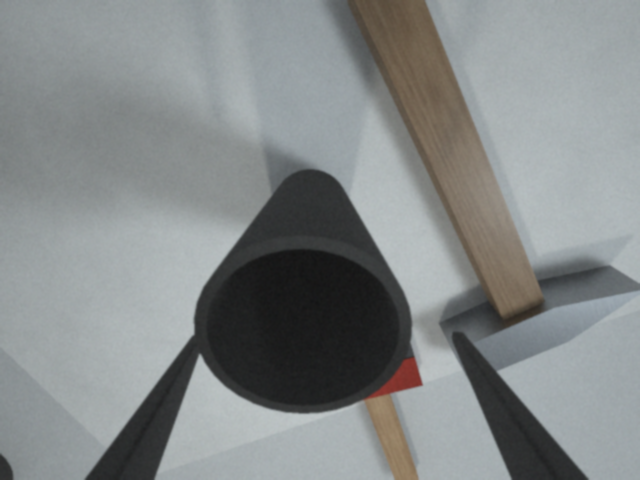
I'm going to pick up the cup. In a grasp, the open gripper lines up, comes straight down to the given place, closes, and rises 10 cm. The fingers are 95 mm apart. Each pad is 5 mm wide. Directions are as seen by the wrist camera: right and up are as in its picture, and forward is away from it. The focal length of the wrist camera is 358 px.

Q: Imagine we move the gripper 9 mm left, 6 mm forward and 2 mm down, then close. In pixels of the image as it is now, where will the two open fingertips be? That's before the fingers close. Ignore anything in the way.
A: (187, 339) and (424, 337)

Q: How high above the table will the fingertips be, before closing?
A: 80 mm

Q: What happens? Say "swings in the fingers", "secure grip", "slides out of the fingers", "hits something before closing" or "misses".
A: slides out of the fingers
